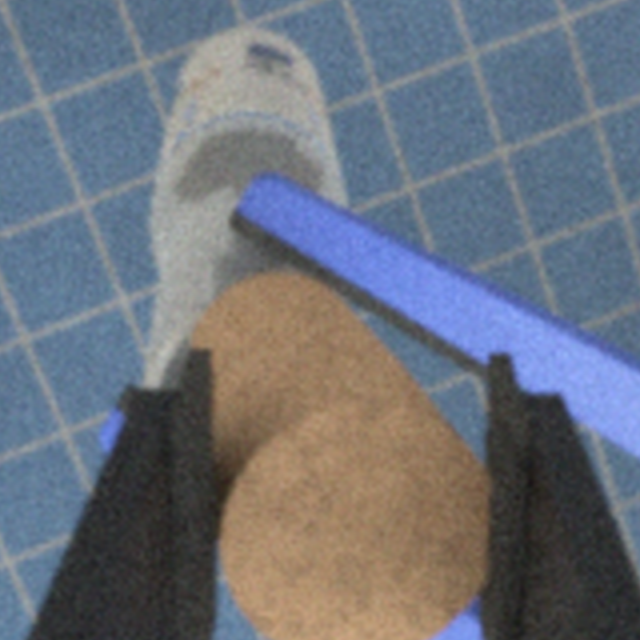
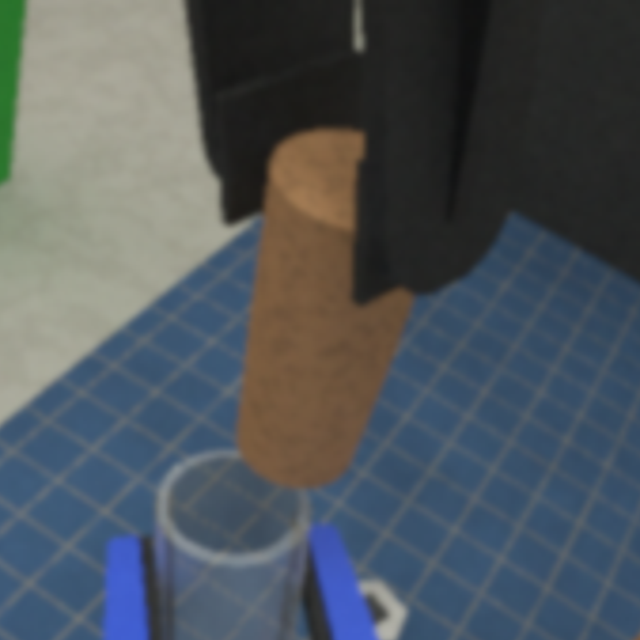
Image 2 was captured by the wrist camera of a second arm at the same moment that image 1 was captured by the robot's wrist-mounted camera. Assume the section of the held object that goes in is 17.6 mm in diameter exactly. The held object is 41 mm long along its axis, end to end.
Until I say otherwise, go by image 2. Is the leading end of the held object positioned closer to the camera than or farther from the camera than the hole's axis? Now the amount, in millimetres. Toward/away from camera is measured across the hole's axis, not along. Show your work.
Image 2: leading end at x=294, y=442, hole at x=233, y=503
Image 1: leading end at x=276, y=357, hole at x=250, y=406
Let g be the gap along the axis, d the offset away from image 2's camera, and s the offset to the right in image 2
s ≈ 7.3 mm
In image 2 it looks 8.2 mm out along the axis: 0.68 g + 0.73 d - 0.03 s = 8.2
In image 1 it looks -4.4 mm out along the axis: 0.35 g - 0.63 d - 0.69 s = -4.4
Solving: g = 8.4 mm, d = 3.7 mm
Final answer: farther, 3.7 mm
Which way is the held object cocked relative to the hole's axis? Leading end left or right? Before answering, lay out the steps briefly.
Leading end at x=294, y=442
30 mm back along its center line: x=340, y=260
If it were straight, that would be at x=311, y=246
The difference has a component of 28.7 px right
At about 9.02 px/mm, that's 28.7 / 9.02 = 3.2 mm
Its back end leans asin(3.2 / 30) = 6° that way, so its leading end points left
Final answer: left
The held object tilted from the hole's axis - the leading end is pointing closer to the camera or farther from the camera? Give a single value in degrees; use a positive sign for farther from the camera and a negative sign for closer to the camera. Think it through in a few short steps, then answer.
If it were straight, the held object would be seen about 47° from end-on
It's seen about 43° from end-on
Its back end leans 47 - 43 = 4° closer to the camera, so its leading end points farther from the camera
Final answer: 4
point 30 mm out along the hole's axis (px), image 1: x=250, y=540
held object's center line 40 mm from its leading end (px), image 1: x=358, y=531
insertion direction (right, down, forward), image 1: [-0.07, -0.36, 0.93]
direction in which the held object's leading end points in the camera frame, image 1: [-0.20, -0.32, 0.93]
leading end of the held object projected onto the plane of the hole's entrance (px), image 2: x=290, y=488
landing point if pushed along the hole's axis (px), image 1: x=274, y=327
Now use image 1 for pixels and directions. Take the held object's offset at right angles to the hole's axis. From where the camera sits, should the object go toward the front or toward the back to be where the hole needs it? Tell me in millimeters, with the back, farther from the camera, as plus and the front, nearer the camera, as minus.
+7.8 mm
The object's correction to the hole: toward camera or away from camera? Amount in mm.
Away from camera, 7.8 mm.
